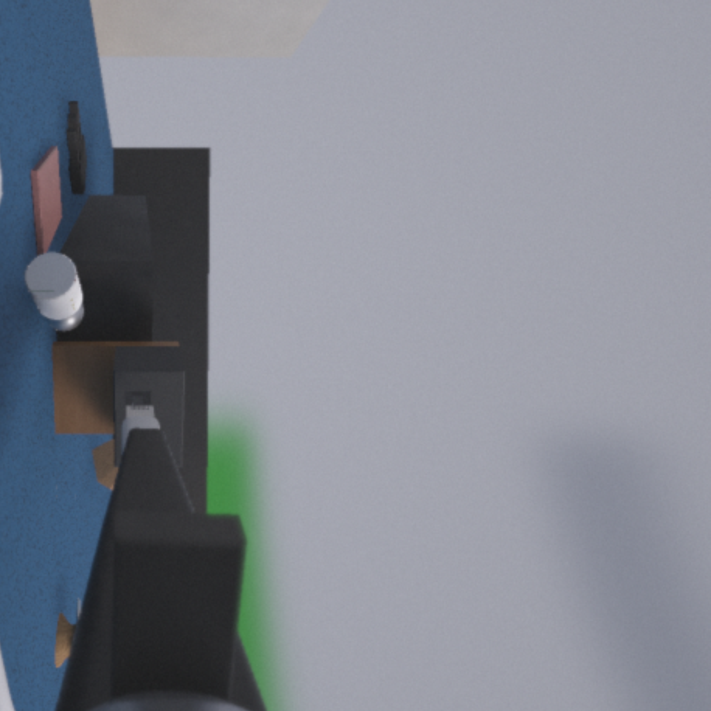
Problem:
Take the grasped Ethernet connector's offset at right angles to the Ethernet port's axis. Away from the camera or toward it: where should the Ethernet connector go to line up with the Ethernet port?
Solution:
Toward it
